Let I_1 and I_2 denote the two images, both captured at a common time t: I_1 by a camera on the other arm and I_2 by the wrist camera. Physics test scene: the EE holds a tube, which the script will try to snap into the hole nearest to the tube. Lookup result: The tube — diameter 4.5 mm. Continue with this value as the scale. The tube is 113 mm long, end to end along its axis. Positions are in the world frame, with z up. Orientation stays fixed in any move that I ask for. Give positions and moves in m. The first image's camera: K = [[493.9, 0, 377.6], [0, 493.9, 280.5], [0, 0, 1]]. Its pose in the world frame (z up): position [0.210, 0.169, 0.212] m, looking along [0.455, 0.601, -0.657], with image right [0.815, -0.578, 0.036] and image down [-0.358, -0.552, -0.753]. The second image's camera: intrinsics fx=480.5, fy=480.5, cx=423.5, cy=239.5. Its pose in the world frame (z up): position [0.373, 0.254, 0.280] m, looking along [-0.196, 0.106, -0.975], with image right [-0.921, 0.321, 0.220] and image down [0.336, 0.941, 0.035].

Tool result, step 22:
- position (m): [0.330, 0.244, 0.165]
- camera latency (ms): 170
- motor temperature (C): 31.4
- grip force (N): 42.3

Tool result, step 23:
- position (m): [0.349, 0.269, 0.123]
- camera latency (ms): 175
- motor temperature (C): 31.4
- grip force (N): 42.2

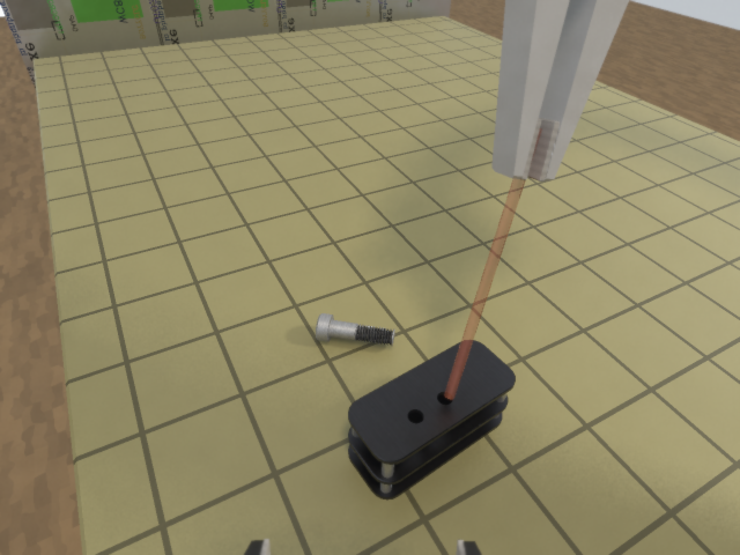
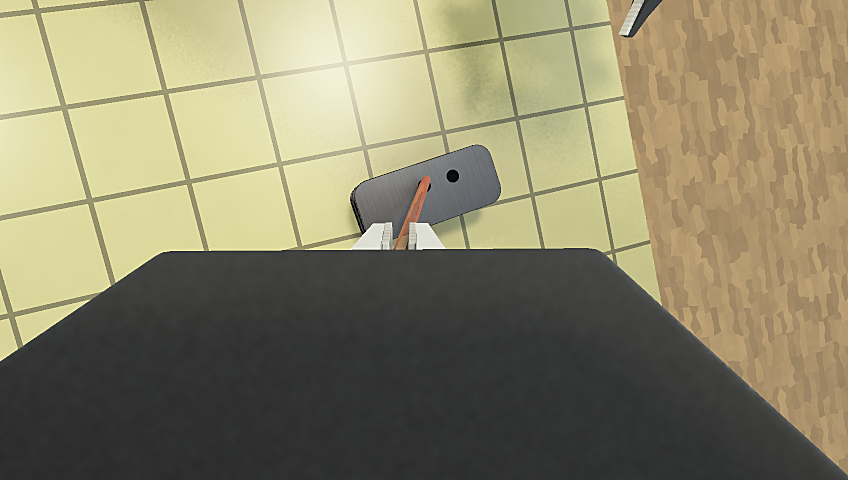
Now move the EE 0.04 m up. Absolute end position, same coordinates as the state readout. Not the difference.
[0.349, 0.269, 0.163]
